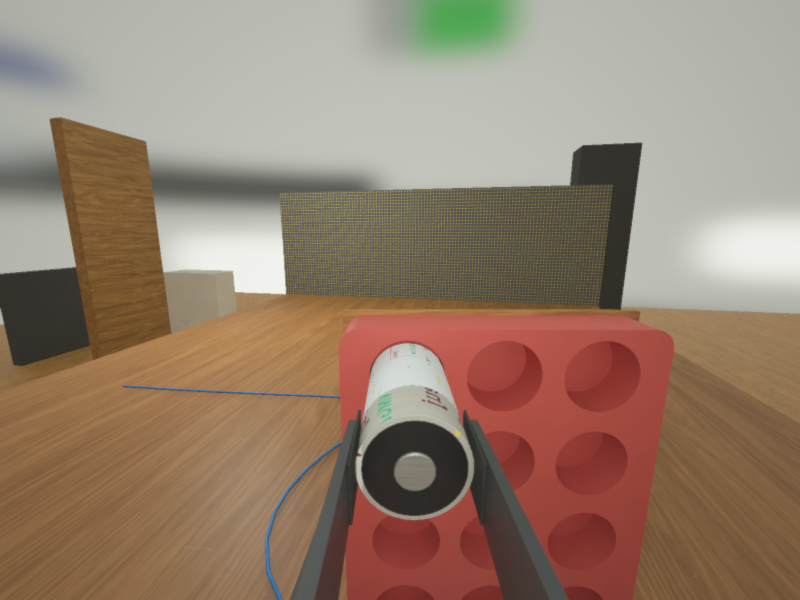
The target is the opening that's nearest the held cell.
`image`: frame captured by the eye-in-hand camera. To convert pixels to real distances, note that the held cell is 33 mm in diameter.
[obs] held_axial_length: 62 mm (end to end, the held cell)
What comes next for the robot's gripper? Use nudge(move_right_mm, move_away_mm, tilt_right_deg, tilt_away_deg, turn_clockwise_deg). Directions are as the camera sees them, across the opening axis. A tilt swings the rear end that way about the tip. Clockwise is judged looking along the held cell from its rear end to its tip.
nudge(0.0, 0.1, 0, 0, 0)
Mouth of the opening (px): (407, 376)
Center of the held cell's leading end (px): (407, 378)
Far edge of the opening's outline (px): (409, 411)
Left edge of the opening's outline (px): (369, 378)
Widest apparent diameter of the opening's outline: 75 px
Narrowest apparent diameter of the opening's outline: 70 px
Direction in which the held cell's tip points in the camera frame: [0.00, -0.20, 0.98]
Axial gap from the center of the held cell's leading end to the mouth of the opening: 2 mm
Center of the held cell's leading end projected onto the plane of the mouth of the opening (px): (407, 376)
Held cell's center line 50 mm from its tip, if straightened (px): (411, 445)
